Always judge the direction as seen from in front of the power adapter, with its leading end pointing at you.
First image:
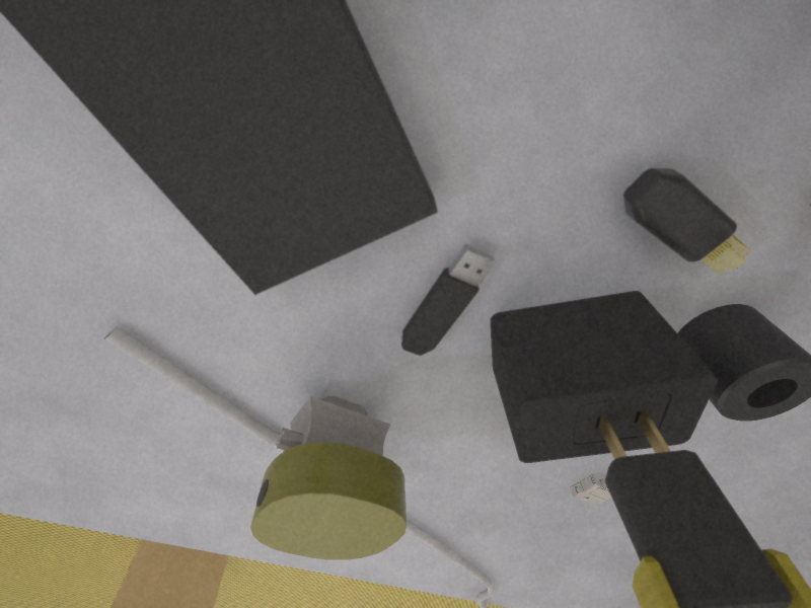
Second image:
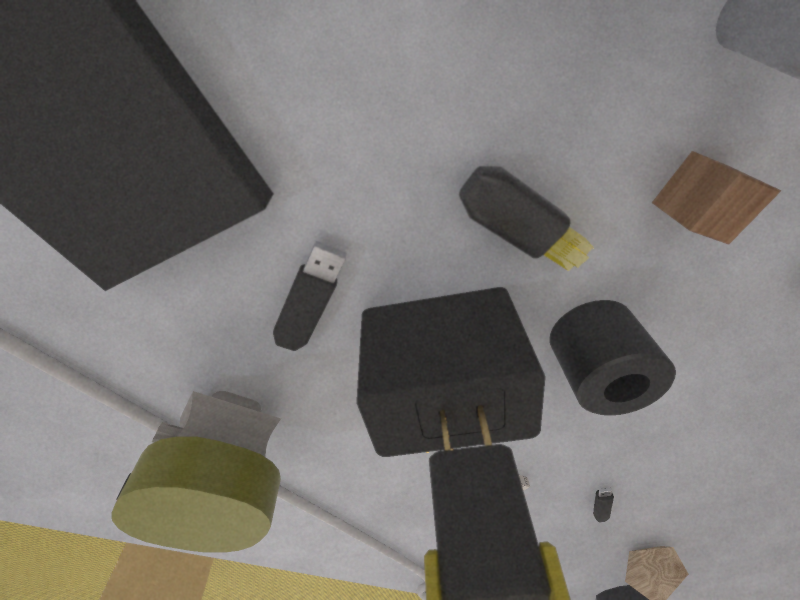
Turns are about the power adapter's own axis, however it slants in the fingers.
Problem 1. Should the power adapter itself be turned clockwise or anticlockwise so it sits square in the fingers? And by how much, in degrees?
0 deg
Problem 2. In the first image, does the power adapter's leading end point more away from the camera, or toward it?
away
